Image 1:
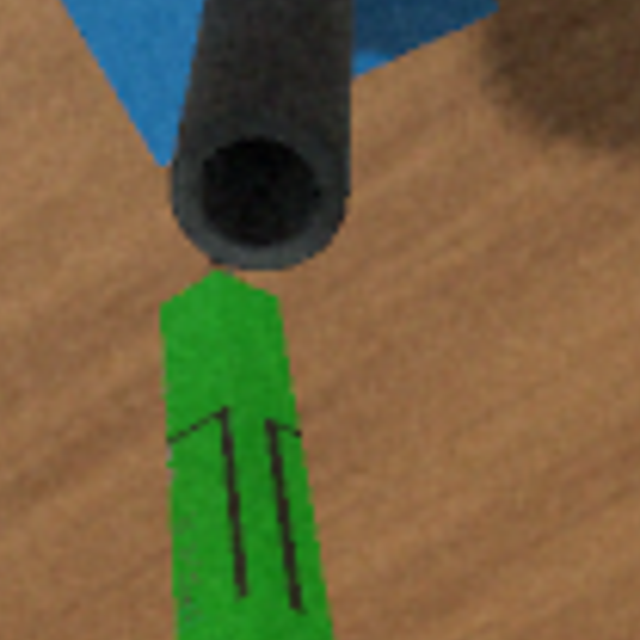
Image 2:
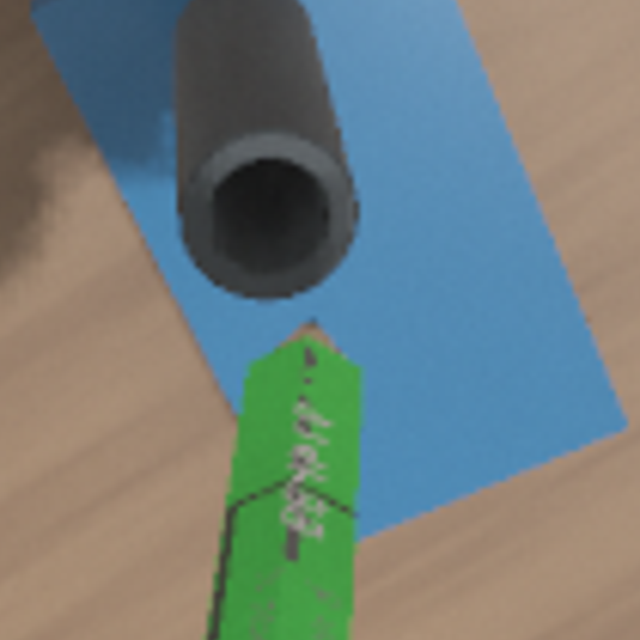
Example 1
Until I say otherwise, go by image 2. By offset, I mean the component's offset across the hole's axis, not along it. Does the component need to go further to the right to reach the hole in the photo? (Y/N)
N
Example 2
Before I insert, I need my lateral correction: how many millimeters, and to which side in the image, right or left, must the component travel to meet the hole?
1.9 mm, left
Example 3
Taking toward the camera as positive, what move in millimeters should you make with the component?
2.6 mm
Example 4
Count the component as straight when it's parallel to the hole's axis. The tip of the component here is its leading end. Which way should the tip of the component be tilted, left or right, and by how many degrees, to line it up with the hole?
Left, 7 degrees
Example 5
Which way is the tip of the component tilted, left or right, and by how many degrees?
Right, 7 degrees
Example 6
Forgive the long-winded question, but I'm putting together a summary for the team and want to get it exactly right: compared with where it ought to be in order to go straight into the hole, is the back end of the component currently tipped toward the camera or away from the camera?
Away
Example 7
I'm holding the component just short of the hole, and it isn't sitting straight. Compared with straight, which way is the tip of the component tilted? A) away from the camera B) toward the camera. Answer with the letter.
B
